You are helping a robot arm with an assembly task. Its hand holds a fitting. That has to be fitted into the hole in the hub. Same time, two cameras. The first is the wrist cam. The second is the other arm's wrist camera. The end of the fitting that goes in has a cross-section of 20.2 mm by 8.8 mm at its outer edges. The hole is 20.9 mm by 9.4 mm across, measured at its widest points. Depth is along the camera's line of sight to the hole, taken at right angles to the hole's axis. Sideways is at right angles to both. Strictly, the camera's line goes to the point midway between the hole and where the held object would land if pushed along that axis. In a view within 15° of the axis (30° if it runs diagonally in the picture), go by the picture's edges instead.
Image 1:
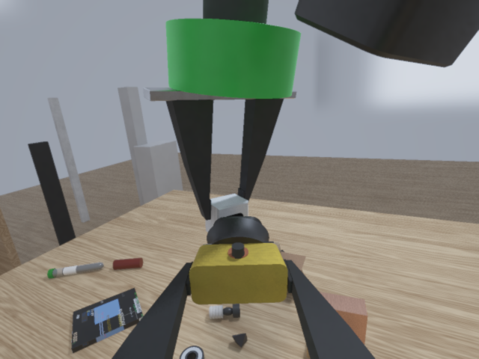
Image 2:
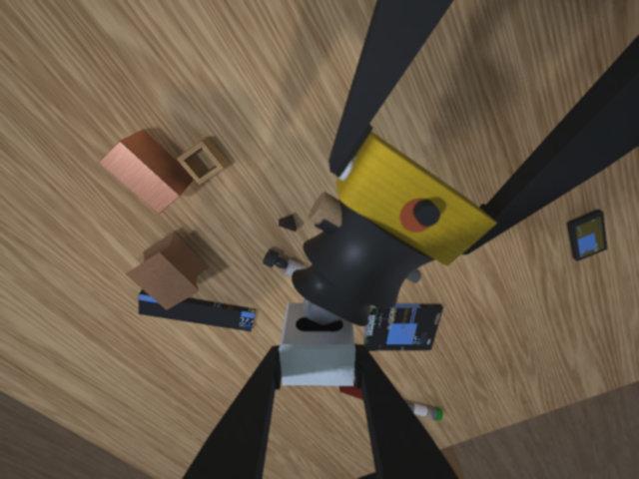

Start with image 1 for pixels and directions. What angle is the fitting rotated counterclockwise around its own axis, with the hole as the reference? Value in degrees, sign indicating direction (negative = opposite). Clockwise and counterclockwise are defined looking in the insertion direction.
2
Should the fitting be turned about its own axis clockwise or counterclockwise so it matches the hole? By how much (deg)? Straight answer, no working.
Clockwise, 2°
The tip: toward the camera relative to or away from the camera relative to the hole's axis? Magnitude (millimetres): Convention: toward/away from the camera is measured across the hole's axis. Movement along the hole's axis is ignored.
Away, 1.7 mm
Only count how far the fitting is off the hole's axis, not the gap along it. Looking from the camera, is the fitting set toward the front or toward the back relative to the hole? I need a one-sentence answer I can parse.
It is set toward the back.
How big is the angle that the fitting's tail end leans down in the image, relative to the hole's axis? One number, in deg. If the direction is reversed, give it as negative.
22
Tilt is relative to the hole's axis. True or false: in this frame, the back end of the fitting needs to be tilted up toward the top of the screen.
True
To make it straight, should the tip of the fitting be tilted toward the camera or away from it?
The tip should be tilted 25° toward the camera.
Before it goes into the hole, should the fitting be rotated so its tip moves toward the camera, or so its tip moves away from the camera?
It should be rotated so its tip moves toward the camera.
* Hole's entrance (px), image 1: [233, 219]
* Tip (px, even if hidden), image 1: [237, 221]
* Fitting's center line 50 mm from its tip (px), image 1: [238, 257]
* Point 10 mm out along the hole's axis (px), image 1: [240, 224]
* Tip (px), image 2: [314, 317]
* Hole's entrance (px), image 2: [319, 324]
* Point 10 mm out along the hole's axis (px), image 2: [319, 305]
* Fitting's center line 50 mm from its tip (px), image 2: [386, 228]
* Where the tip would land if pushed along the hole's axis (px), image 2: [314, 323]
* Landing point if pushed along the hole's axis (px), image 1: [235, 219]
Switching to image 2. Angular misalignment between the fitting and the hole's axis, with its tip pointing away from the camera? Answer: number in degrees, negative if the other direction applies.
0
